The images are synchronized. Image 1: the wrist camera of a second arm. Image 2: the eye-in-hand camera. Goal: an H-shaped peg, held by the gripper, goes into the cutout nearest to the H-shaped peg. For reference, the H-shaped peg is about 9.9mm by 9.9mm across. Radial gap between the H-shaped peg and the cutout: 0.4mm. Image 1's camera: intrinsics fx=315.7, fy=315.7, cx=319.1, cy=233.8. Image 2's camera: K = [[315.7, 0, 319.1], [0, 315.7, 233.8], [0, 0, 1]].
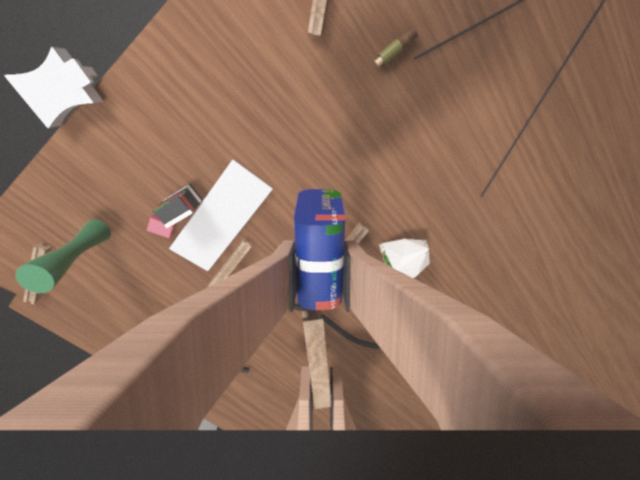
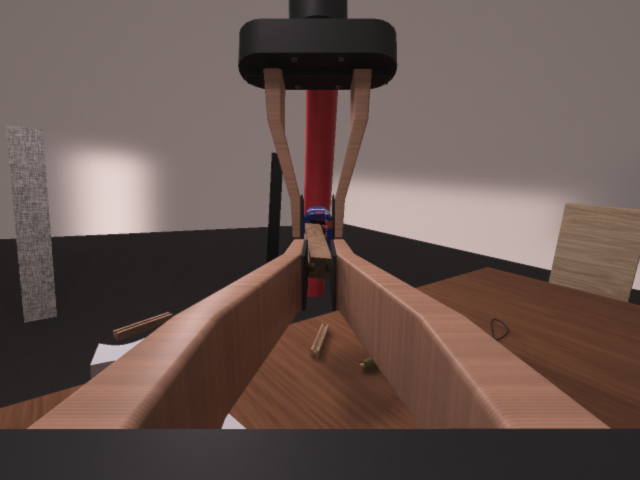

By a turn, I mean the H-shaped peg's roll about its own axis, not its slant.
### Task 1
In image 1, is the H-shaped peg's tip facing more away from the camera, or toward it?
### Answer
toward

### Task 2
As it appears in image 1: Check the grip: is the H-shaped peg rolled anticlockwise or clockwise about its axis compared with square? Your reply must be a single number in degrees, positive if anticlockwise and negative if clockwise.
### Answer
6
